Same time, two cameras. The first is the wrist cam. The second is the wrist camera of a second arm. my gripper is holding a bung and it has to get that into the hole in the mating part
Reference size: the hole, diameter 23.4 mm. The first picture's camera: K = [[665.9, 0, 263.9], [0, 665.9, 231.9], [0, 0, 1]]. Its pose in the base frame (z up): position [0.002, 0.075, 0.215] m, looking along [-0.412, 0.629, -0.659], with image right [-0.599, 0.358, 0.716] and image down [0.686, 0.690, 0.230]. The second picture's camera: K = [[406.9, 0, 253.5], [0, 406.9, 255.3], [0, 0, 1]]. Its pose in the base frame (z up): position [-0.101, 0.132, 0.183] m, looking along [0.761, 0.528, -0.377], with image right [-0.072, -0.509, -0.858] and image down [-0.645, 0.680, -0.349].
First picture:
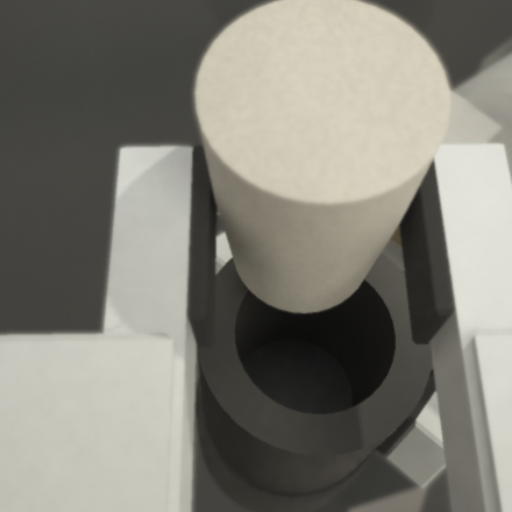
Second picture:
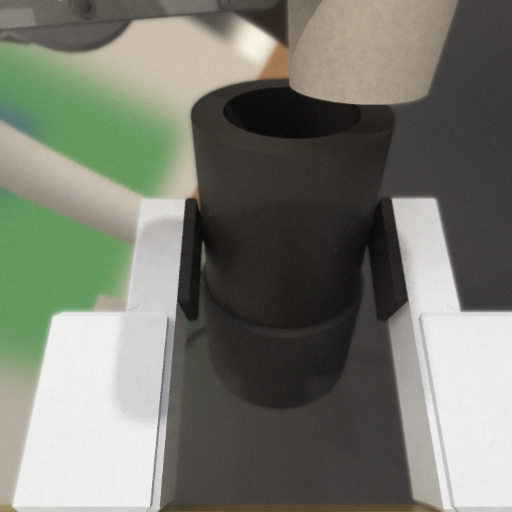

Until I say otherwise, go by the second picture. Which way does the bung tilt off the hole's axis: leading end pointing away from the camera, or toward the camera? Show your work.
If it were straight, the bung would be seen about 73° from end-on
It's seen about 77° from end-on
Its rear end leans 77 - 73 = 4° away from the camera, so its leading end points toward the camera
Answer: Toward

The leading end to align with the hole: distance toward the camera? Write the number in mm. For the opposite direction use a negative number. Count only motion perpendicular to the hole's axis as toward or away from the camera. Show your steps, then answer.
The second picture: leading end at (357, 85), hole at (291, 109)
The first picture: leading end at (301, 246), hole at (315, 332)
Let g be the gap along the axis, d the offset away from the second picture's camera, and s the offset to the right in the second picture
s ≈ 9.8 mm
In the second picture it looks 3.7 mm out along the axis: 0.94 g + 0.35 d - 0.02 s = 3.7
In the first picture it looks 10.9 mm out along the axis: 0.36 g - 0.81 d + 0.46 s = 10.9
Solving: g = 6.1 mm, d = -5.2 mm
Answer: -5.2

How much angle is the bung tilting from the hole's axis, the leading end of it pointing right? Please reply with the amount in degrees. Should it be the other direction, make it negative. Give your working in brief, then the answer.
Leading end at (357, 85)
10 mm back along its center line: (368, 6)
If it were straight, that would be at (369, 7)
The difference has a component of 0.6 px left
At about 7.68 px/mm, that's 0.6 / 7.68 = 0.1 mm
Its rear end leans asin(0.1 / 10) = 1° that way, so its leading end points right
Answer: +1

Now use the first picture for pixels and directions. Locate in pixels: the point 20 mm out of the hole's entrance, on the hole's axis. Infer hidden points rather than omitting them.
(336, 274)

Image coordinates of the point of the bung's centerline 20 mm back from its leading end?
(311, 176)

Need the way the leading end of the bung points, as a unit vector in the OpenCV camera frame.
[0.00, 0.43, 0.90]

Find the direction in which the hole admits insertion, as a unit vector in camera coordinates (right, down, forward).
[-0.06, 0.48, 0.88]

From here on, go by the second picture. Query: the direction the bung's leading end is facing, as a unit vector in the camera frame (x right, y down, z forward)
[0.00, 0.81, 0.59]

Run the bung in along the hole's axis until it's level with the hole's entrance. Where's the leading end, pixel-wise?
(350, 125)

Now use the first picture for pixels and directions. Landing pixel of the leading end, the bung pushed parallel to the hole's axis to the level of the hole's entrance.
(297, 264)

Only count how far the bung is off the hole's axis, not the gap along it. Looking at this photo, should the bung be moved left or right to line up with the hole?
It should be moved right.
